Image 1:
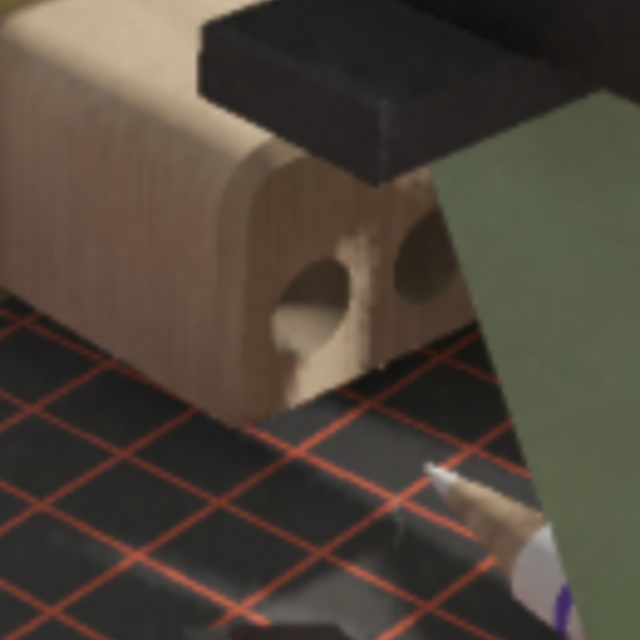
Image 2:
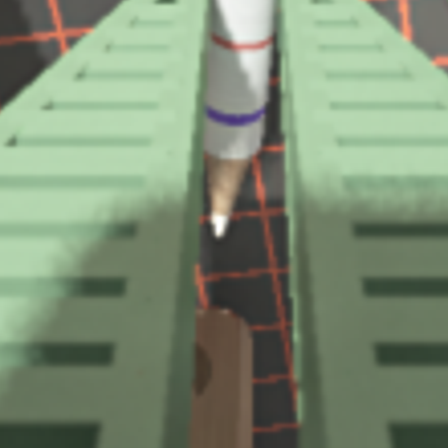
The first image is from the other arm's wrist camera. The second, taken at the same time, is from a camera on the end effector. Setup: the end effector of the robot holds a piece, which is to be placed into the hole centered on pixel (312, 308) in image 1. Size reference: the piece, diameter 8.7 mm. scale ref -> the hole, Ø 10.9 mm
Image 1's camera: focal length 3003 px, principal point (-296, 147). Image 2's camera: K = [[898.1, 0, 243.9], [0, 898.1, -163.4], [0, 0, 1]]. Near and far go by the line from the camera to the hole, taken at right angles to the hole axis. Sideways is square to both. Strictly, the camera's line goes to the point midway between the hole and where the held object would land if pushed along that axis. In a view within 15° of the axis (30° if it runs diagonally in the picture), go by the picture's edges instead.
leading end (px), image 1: (425, 468)
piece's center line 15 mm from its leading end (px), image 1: (539, 554)
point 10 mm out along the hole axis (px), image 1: (387, 350)
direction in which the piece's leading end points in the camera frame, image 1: [-0.49, -0.43, 0.76]
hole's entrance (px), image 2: (175, 370)
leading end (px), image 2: (219, 232)
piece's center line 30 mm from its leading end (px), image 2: (238, 51)
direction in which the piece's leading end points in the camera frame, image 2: [-0.09, 0.94, 0.32]
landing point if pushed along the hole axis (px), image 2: (220, 341)
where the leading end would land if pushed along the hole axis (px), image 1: (261, 371)
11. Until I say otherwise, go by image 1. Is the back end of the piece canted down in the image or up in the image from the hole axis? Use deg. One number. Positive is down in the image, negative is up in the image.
6
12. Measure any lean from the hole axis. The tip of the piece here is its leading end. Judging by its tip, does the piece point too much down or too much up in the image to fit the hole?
up
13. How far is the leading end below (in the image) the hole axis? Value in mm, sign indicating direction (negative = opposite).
7.9
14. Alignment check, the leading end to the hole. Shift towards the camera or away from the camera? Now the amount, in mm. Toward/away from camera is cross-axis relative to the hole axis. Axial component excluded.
away, 2.0 mm
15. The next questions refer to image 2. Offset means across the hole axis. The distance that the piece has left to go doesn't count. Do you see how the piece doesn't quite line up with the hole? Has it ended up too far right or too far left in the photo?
It's ended up too far right.
